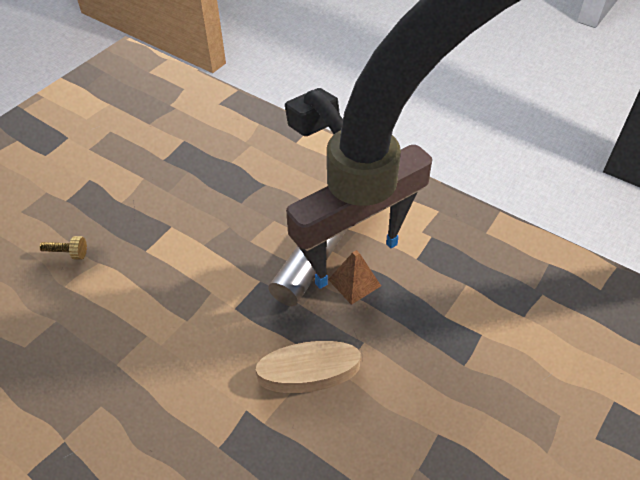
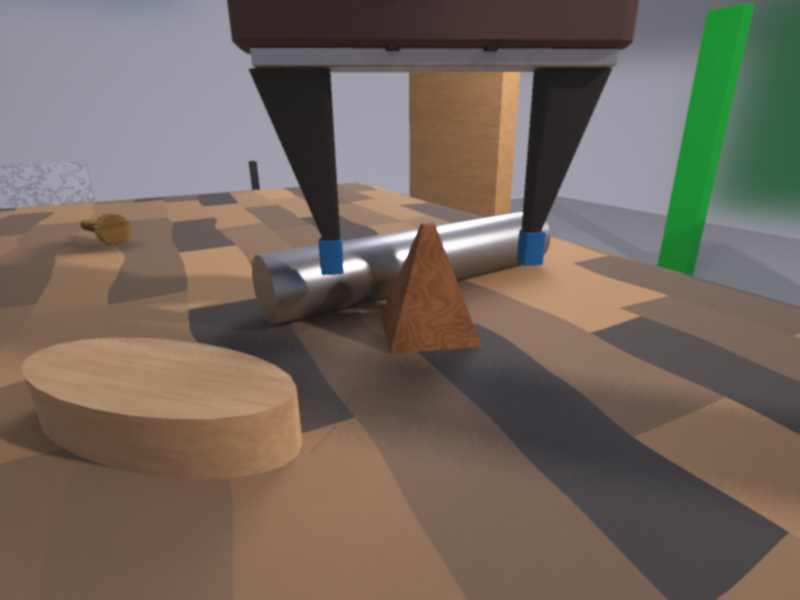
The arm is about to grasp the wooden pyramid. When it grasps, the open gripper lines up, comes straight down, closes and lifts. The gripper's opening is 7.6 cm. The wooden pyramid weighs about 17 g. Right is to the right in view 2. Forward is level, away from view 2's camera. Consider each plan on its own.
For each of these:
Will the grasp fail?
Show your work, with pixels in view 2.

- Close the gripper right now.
Open fingertips: [343, 271] and [519, 263]
Their height above the table: 3.0 cm
Way in: clear.
The fingers overlap it by 1.9 cm from their tips.
Width at the pads: 1.7 cm
Once gripped, the pads press on it about 20° from head-on.
Weight: about 17 g
Center of mass: [427, 301], 0.0 cm horizontally from the middle of where it's gripped
The pads can hold that.
Answer: No

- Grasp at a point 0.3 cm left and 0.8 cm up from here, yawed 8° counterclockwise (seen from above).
Open fingertips: [337, 256] and [509, 242]
Their height above the table: 3.8 cm
Way in: clear.
The fingers overlap it by 1.1 cm from their tips.
Width at the pads: 1.2 cm
Once gripped, the pads press on it about 20° from head-on.
Weight: about 17 g
Center of mass: [427, 301], 0.0 cm horizontally from the middle of where it's gripped
The pads can hold that.
Answer: No

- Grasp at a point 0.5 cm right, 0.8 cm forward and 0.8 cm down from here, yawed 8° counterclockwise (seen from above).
Open fingertips: [358, 287] and [518, 271]
Their height above the table: 2.1 cm
Way in: clear.
The fingers overlap it by 2.4 cm from their tips.
Width at the pads: 2.3 cm
Once gripped, the pads press on it about 20° from head-on.
Weight: about 17 g
Center of mass: [427, 301], 0.7 cm horizontally from the middle of where it's gripped
The pads can hold that.
Answer: No
